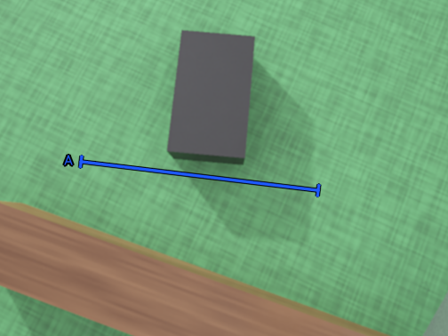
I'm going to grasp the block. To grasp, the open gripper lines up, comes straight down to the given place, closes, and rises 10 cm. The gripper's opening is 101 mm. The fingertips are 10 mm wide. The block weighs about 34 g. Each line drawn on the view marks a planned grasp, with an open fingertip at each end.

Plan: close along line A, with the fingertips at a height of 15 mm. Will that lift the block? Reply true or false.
false
